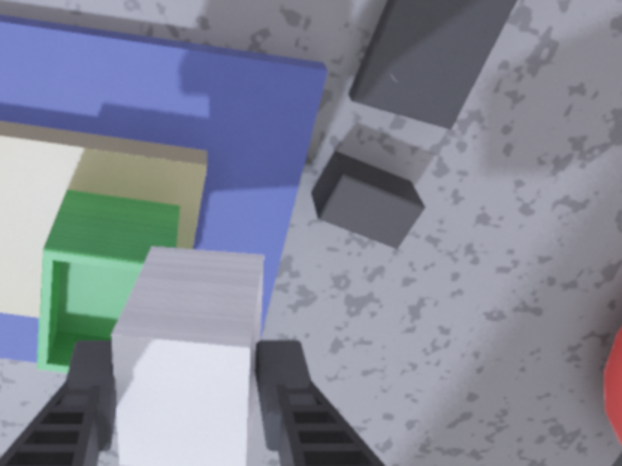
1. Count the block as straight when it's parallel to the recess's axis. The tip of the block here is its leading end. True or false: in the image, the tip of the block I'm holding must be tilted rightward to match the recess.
False
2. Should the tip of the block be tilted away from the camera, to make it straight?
No
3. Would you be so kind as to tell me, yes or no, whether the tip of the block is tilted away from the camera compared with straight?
Yes
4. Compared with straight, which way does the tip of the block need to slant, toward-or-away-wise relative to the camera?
Toward the camera
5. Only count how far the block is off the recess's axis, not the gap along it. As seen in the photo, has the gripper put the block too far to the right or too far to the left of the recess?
It has put it too far to the right.
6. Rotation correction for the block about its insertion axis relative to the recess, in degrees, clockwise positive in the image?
+9
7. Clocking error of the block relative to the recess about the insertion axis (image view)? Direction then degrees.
CCW 9 deg
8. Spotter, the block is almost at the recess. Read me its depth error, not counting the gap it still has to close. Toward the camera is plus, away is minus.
+12.3 mm
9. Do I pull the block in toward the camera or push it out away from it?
Push it out away from the camera, 12.3 mm.
